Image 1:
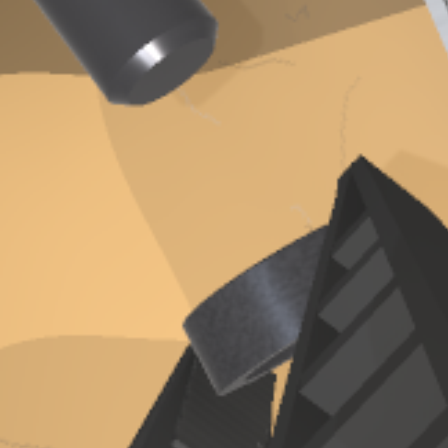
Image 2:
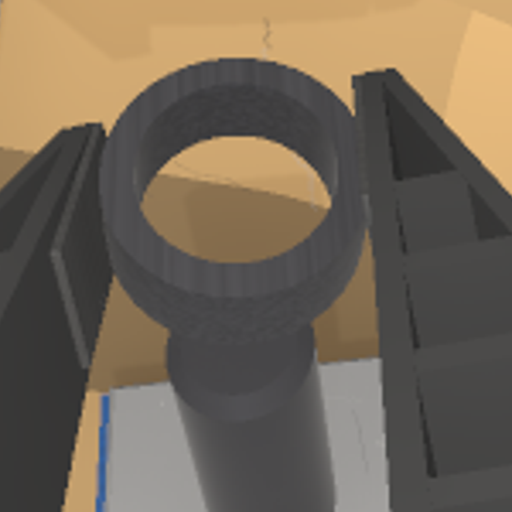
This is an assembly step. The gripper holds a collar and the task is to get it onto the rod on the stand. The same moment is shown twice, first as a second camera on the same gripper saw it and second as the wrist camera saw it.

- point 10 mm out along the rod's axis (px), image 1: (216, 129)
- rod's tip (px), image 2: (238, 337)
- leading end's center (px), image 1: (277, 268)
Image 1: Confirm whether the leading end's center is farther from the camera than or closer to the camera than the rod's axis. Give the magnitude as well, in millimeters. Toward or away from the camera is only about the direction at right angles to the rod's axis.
2.9 mm closer
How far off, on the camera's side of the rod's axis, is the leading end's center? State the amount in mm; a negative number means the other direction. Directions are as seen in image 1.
2.9
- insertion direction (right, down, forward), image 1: [-0.62, -0.73, 0.27]
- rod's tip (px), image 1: (172, 72)
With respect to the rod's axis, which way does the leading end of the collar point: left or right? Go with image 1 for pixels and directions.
right
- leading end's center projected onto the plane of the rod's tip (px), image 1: (140, 86)
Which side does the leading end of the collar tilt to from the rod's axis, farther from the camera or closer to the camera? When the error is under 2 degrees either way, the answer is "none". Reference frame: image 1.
none
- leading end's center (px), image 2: (236, 219)
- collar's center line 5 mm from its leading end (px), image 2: (236, 192)
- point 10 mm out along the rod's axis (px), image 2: (228, 290)
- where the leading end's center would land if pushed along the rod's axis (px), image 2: (264, 370)
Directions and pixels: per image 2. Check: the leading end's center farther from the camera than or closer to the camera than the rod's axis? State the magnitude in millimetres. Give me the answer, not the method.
4.8 mm closer
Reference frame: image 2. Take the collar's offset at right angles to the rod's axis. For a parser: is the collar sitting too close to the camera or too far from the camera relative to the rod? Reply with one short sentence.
It is too close to the camera.
